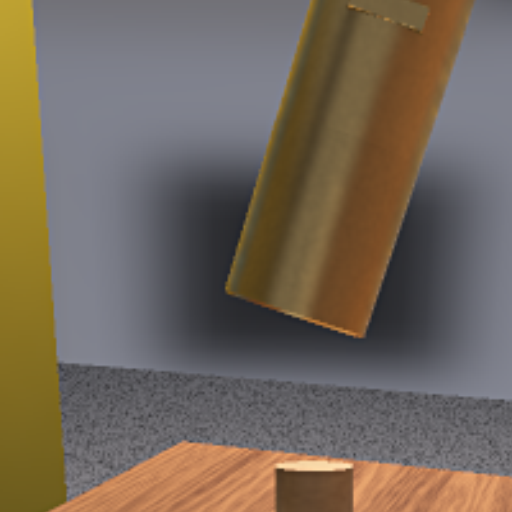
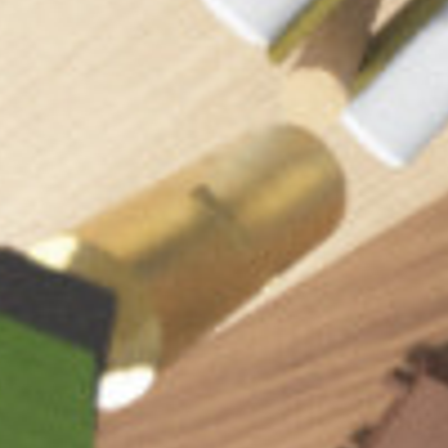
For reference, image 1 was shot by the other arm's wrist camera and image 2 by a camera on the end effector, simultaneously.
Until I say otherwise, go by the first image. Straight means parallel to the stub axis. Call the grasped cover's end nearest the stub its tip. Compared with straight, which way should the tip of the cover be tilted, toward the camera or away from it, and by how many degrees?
Toward the camera, 2°
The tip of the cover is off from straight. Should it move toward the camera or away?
toward
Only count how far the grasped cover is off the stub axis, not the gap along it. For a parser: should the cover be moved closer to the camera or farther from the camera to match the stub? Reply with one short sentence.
It should be moved closer to the camera.
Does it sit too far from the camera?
Yes.
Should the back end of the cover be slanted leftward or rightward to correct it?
It should be slanted leftward.
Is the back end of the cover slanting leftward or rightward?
It slants rightward.
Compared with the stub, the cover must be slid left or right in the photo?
Right
